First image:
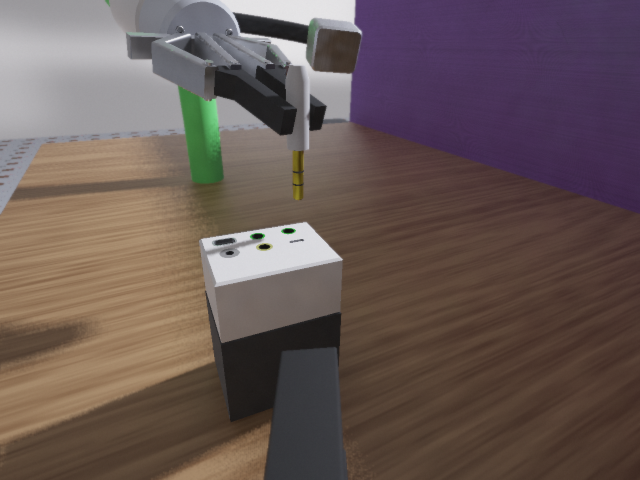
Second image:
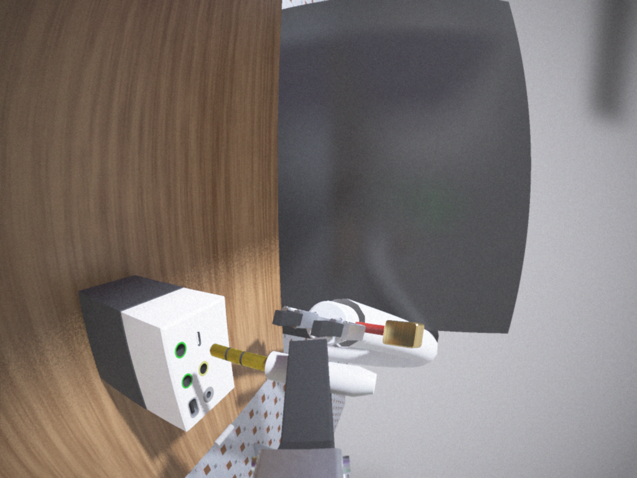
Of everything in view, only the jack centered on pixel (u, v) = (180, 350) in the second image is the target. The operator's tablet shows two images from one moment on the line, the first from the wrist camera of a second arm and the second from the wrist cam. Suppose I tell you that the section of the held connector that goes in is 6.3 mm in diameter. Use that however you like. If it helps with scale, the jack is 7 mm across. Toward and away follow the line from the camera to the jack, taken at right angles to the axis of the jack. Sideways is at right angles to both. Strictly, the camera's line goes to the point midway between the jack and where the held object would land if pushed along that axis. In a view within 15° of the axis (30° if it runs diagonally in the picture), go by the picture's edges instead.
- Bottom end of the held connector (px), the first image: (298, 198)
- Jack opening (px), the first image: (288, 231)
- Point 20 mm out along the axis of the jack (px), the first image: (287, 200)
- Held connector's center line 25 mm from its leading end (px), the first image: (298, 156)
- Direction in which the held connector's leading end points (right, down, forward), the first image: [-0.03, 0.89, 0.45]
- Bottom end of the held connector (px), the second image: (212, 349)
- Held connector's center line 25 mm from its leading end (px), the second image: (260, 362)
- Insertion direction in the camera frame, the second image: [-0.95, -0.06, 0.30]
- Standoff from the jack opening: 20.5 mm
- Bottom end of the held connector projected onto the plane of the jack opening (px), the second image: (180, 338)
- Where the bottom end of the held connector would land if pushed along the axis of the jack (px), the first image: (298, 230)
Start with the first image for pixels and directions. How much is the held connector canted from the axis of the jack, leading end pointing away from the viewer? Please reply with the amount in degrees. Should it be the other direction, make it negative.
1
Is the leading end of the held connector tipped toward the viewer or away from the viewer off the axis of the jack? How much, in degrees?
1° away
